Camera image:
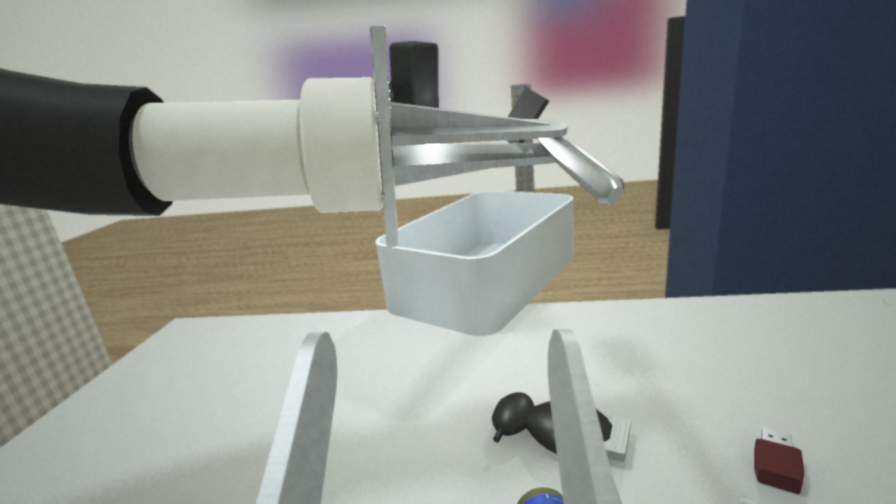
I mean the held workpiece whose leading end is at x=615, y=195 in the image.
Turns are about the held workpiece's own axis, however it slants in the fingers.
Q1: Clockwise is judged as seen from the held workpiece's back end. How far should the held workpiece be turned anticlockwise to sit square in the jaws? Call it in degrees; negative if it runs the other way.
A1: -30
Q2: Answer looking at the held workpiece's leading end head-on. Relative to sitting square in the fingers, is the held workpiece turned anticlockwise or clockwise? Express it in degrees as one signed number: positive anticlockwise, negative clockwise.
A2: -30
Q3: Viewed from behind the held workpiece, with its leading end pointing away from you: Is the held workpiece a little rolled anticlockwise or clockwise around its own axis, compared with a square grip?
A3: Anticlockwise
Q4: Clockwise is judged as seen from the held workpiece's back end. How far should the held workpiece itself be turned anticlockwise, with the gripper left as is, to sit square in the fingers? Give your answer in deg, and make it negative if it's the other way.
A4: -30
